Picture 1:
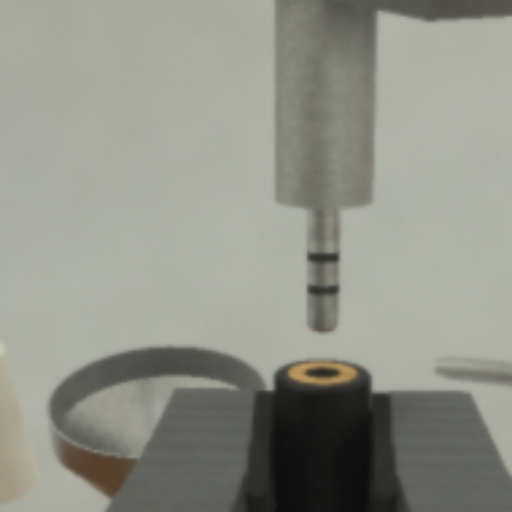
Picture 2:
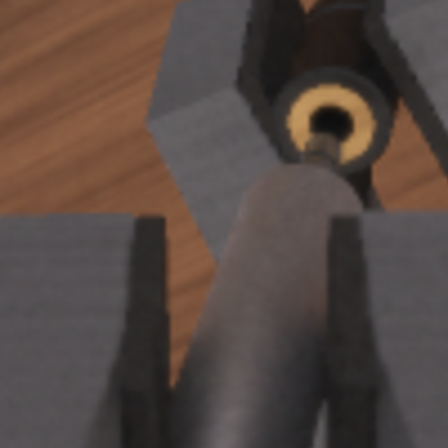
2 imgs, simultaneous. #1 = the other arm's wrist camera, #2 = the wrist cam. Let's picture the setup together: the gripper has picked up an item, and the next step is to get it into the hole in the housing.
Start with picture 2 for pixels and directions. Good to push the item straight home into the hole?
Yes. It's lined up and straight, so guide it straight in.
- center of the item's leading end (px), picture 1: [322, 329]
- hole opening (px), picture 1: [322, 373]
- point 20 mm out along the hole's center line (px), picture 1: [324, 190]
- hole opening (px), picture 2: [331, 124]
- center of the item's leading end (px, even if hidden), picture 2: [324, 148]
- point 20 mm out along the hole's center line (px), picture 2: [300, 224]
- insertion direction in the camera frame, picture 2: [0.17, -0.48, 0.86]
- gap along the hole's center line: 5.0 mm
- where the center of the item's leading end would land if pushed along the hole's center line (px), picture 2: [331, 125]
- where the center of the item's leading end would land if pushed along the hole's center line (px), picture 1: [322, 373]

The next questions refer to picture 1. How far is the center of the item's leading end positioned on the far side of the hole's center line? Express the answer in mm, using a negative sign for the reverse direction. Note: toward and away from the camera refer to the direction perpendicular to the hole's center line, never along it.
-0.1
